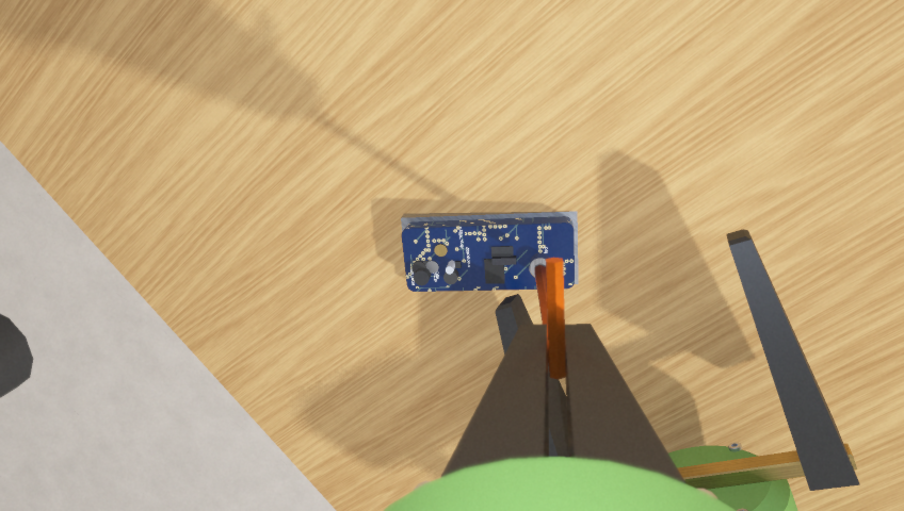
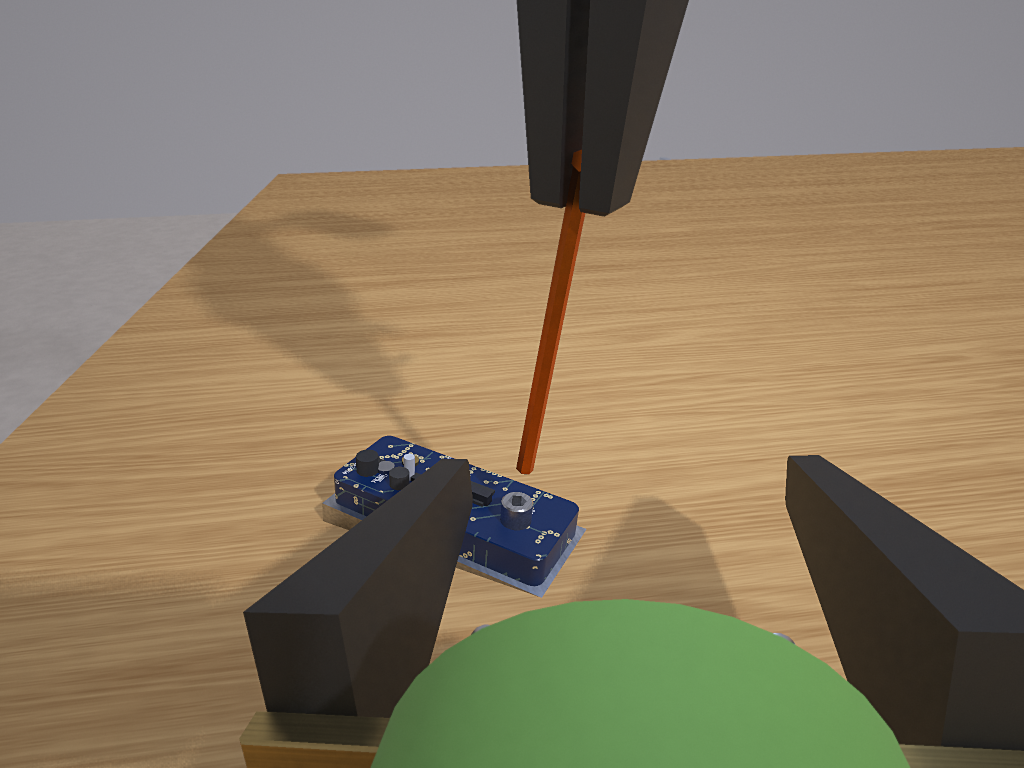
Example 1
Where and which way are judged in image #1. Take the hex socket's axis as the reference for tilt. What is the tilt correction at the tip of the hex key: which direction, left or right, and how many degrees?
Right, 4°

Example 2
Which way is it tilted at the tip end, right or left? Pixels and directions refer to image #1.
left

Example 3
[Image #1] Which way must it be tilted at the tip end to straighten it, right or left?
right

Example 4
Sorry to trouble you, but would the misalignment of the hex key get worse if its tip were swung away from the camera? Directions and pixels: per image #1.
Yes

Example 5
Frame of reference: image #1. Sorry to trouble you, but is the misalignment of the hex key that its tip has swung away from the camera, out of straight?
Yes

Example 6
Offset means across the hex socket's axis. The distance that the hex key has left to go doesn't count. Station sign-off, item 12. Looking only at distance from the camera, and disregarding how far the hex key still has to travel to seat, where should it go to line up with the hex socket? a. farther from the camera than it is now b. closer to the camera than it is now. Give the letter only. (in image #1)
a

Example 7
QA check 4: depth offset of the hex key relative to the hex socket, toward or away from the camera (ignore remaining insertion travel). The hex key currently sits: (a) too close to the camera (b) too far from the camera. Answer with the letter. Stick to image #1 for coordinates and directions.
a
